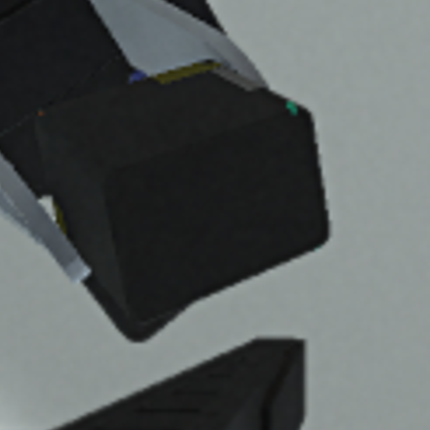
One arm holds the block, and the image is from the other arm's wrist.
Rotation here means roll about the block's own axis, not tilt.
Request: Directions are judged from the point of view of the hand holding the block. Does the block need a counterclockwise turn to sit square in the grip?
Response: no

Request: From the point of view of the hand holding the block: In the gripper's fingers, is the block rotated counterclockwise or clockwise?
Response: counterclockwise
